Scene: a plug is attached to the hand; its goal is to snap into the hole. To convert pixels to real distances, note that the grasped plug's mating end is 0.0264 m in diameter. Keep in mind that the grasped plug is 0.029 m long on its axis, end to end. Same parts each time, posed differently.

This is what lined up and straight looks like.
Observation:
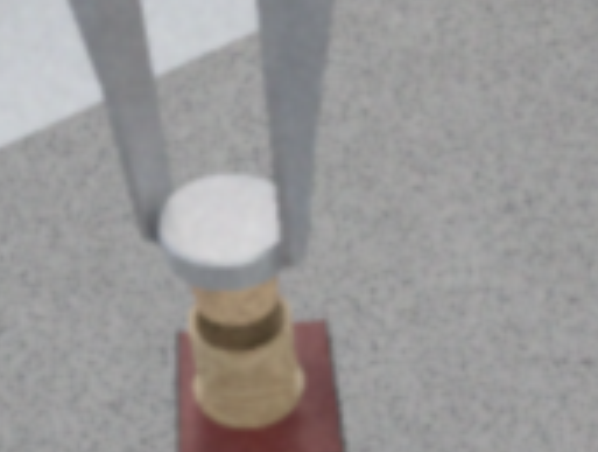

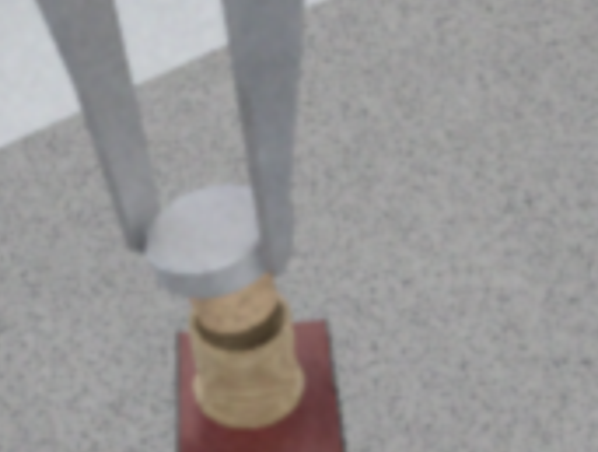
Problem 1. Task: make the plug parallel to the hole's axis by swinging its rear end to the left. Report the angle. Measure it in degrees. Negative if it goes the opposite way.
-10
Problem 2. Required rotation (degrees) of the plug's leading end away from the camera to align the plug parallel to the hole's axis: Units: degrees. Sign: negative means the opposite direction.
4
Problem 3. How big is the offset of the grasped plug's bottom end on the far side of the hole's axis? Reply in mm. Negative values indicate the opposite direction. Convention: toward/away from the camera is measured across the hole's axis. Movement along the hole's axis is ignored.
0.0
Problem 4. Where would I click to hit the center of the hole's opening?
(239, 318)

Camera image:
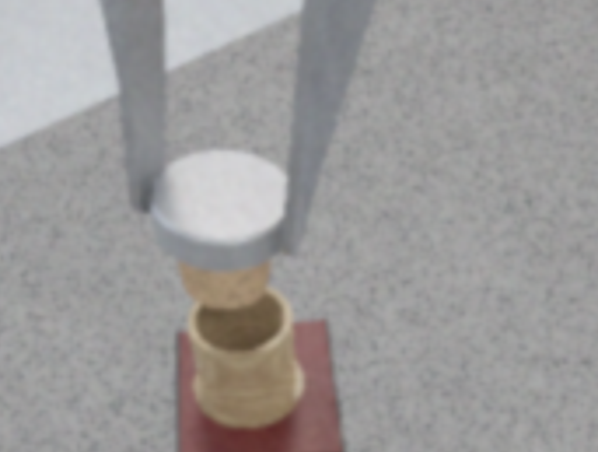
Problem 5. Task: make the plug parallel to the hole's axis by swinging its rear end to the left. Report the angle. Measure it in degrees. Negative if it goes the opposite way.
5
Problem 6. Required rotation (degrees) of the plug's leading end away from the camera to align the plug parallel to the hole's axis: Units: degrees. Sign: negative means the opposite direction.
0
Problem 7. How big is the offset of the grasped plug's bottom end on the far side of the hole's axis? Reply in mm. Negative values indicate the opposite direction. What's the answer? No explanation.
-5.2
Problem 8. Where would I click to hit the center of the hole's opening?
(239, 318)

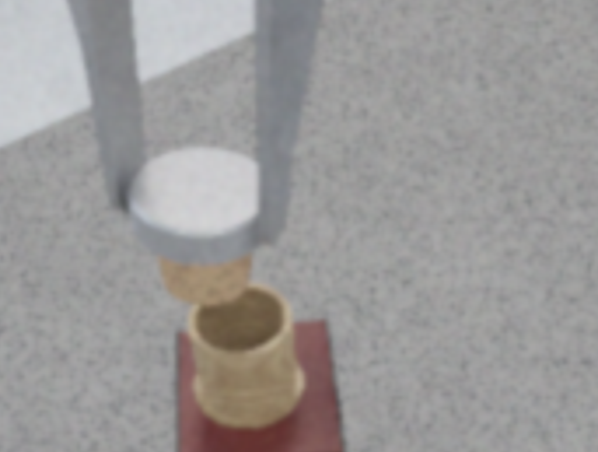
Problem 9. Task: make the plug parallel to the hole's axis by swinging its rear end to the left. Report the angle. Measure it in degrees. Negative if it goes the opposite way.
5
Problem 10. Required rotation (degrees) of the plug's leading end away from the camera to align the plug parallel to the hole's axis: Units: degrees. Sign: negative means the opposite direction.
2
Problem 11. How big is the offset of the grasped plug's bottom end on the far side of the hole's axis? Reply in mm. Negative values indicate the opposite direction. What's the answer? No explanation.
-4.5
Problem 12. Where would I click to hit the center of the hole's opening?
(239, 318)

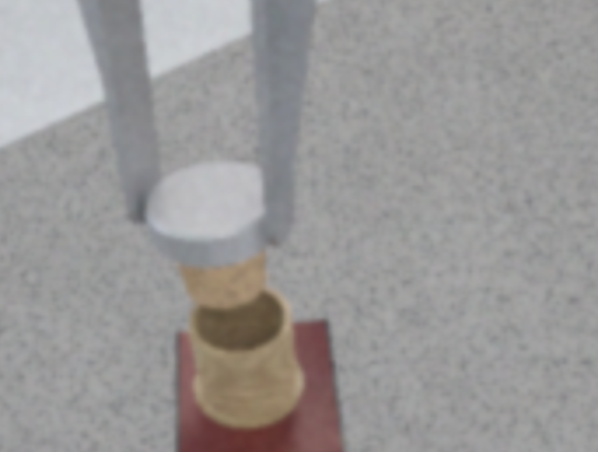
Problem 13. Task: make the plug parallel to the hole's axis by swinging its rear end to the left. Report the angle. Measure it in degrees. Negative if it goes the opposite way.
-2
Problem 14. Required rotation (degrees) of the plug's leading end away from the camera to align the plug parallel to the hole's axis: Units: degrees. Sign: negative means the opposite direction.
6
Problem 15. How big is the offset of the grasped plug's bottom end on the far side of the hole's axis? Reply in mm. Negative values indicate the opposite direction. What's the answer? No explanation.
6.5
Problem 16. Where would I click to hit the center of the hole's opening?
(239, 318)

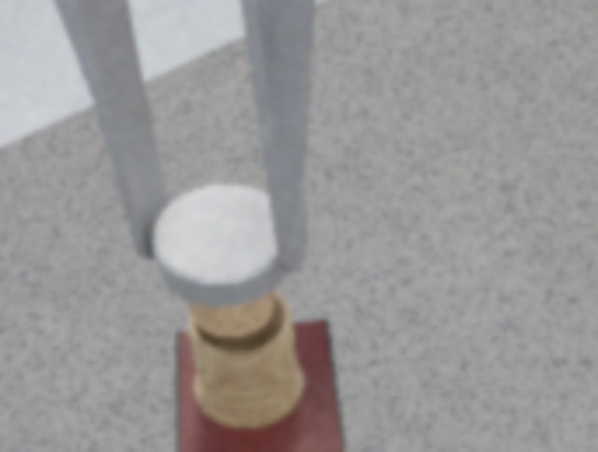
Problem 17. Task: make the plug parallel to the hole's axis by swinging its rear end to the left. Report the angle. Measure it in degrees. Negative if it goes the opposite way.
0
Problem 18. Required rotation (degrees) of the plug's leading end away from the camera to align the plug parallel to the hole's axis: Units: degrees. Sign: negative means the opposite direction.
-3
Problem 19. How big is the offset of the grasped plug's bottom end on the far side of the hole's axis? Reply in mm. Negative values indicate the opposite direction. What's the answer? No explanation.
-3.5
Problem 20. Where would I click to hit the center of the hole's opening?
(239, 318)

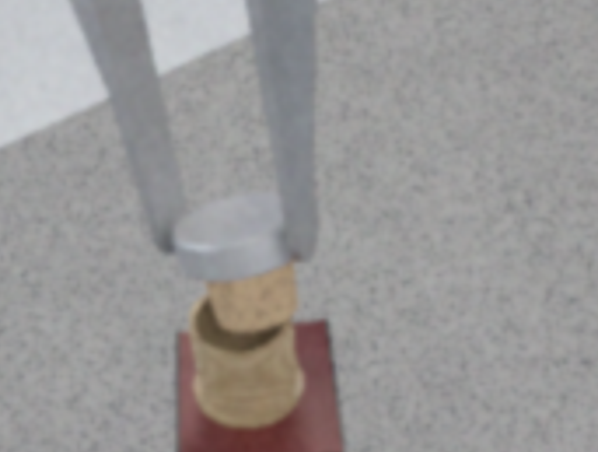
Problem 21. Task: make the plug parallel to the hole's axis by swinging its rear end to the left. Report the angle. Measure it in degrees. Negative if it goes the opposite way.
-6
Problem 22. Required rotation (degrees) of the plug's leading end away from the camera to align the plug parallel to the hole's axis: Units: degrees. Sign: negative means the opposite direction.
19
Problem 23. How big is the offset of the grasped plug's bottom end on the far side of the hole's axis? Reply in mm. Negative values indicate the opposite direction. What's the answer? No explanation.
-2.5
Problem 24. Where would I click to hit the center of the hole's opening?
(239, 318)

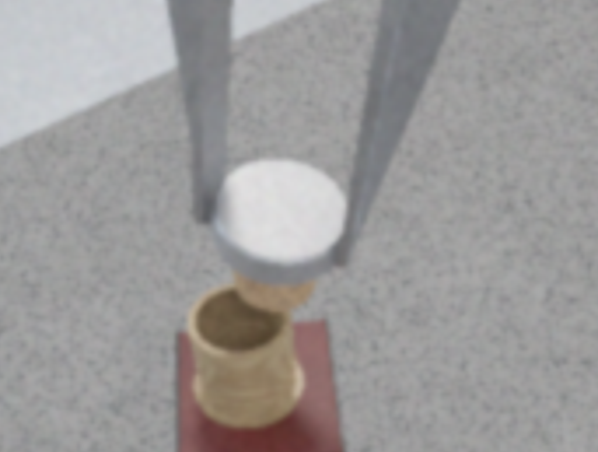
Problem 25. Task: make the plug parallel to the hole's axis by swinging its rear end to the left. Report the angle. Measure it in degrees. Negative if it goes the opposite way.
7
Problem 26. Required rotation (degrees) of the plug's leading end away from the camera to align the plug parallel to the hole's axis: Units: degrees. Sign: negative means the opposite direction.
-8
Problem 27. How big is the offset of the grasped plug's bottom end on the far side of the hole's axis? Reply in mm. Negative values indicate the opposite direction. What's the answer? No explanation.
3.8
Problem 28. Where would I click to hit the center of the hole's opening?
(239, 318)
